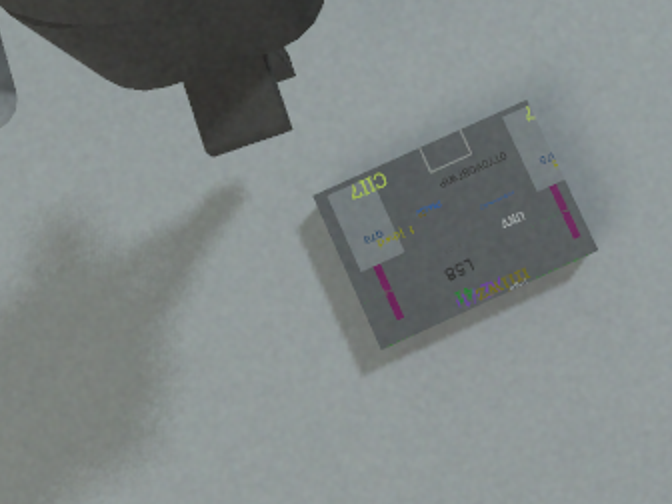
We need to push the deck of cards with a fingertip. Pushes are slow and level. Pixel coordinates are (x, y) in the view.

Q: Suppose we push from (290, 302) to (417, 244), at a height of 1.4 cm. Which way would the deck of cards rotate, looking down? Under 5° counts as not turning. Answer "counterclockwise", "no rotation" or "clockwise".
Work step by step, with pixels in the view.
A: In the view, it goes mostly right.
The center of mass is at (454, 225).
The push's line passes through the center of mass.
Pushing right, through the center of mass, slides it with almost no turn.
Answer: no rotation
